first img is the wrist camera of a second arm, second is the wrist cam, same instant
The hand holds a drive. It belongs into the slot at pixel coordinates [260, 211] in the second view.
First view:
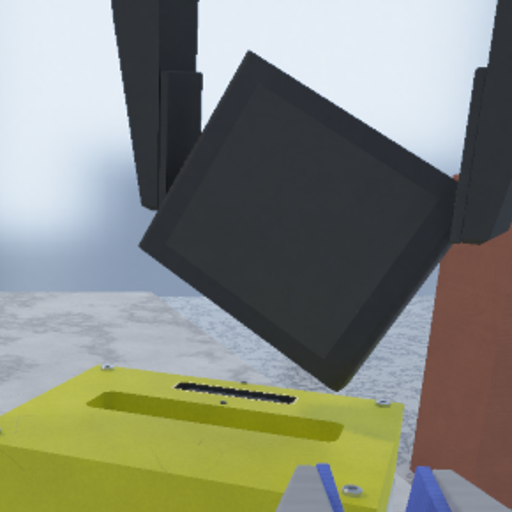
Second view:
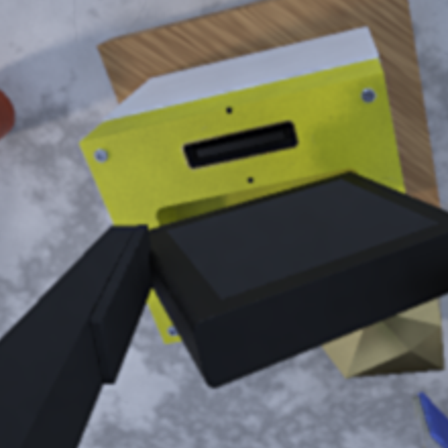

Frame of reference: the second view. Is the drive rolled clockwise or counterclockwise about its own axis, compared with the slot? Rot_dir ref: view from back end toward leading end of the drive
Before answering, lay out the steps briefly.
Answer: Across its leading end, its midline runs from [140, 259] to [357, 192]
Matched to the slot, that would run from [144, 271] to [355, 181]
So it's rolled about 6° clockwise
Answer: Clockwise

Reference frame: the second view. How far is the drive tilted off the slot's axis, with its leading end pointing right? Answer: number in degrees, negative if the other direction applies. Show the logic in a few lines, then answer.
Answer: Leading end at [257, 223]
50 mm back along its center line: [345, 292]
If it were straight, that would be at [230, 334]
The difference has a component of 102.7 px right
At about 4.91 px/mm, that's 102.7 / 4.91 = 20.9 mm
Its back end leans asin(20.9 / 50) = 25° that way, so its leading end points left
Answer: -25

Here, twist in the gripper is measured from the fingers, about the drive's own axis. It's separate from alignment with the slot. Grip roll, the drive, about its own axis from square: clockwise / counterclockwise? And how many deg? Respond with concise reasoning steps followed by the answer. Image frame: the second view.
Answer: Across its leading end, its midline runs from [140, 259] to [357, 192]
Square in the fingers, that would run from [137, 237] to [358, 211]
So it's rolled about 10° counterclockwise
Answer: Counterclockwise, 10 degrees

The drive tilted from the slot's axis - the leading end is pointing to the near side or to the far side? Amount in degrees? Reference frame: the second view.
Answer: Far side, 15 degrees

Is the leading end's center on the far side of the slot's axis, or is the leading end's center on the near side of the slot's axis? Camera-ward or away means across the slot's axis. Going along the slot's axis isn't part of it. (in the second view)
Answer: Near side

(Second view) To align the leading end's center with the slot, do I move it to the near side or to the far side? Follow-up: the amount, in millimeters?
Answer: Far side, 9.0 mm

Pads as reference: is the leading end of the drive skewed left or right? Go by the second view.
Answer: Left
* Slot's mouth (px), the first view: [211, 414]
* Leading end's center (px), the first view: [241, 314]
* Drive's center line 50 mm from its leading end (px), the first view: [355, 138]
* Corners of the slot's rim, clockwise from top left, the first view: [81, 405], [107, 390], [345, 423], [336, 443]
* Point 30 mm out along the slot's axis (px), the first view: [218, 300]
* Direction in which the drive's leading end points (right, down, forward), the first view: [-0.49, 0.77, 0.41]
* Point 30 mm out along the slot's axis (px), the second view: [248, 258]
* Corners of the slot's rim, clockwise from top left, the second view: [152, 209], [357, 166], [367, 214], [170, 254]
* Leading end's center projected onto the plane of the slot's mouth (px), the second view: [265, 187]
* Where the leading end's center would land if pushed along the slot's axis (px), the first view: [234, 408]
